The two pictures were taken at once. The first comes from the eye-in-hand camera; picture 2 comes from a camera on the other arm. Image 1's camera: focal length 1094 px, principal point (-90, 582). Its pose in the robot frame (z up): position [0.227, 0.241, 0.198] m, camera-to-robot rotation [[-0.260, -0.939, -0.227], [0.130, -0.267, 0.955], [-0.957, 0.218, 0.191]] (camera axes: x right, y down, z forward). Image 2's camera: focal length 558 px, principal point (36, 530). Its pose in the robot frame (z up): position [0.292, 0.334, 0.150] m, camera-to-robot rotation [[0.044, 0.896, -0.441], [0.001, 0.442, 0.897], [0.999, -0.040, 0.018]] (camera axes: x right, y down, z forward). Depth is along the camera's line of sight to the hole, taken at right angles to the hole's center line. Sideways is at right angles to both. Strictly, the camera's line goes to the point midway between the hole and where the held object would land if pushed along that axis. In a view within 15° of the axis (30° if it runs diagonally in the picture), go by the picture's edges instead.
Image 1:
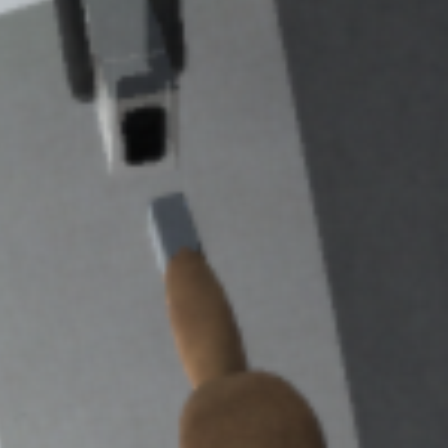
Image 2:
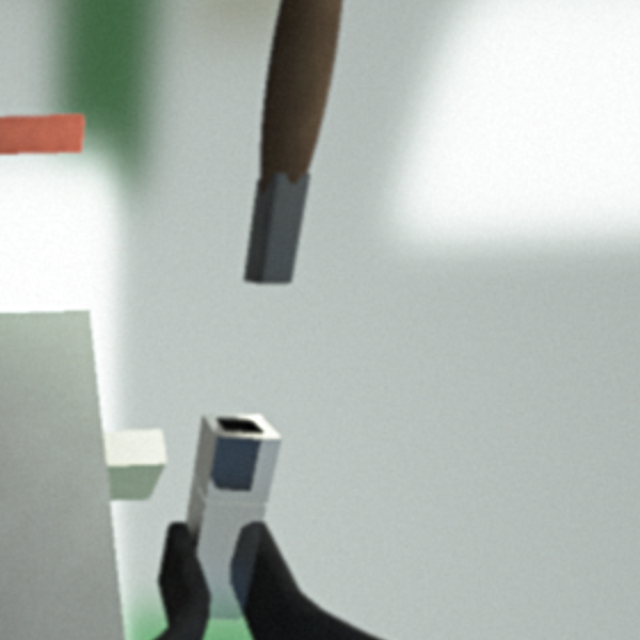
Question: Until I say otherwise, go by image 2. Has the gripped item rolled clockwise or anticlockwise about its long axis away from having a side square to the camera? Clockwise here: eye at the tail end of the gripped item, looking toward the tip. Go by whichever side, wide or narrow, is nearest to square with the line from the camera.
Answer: Anticlockwise
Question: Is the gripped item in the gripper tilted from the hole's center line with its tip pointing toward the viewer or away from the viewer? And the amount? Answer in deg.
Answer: Away, 0.7 degrees
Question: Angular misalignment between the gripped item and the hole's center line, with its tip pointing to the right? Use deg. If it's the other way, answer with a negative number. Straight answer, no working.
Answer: 1.9
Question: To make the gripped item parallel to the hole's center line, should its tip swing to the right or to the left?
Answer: Left
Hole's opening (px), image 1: (144, 135)
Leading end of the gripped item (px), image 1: (167, 218)
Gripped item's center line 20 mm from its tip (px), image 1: (201, 318)
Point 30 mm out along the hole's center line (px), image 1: (180, 269)
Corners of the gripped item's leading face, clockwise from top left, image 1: (146, 199), (183, 189), (187, 237), (152, 246)
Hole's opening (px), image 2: (239, 425)
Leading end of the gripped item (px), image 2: (266, 282)
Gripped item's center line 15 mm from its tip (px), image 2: (287, 149)
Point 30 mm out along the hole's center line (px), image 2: (282, 194)
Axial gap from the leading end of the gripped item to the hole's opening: 19.8 mm
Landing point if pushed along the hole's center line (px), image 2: (239, 425)
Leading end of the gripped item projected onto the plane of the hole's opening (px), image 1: (144, 135)
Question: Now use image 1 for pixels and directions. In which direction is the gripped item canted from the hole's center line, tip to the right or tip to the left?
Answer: Left
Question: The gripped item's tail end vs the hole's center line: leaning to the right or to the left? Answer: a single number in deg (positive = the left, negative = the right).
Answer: -2.0
